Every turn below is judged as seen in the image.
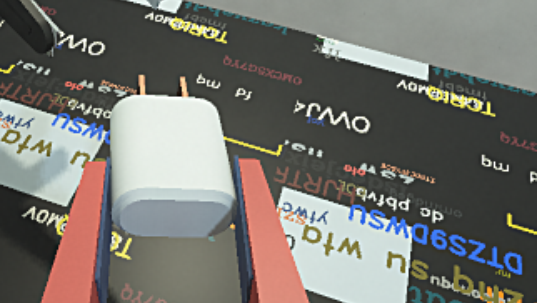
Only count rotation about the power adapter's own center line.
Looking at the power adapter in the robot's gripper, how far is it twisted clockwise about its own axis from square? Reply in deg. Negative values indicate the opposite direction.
9
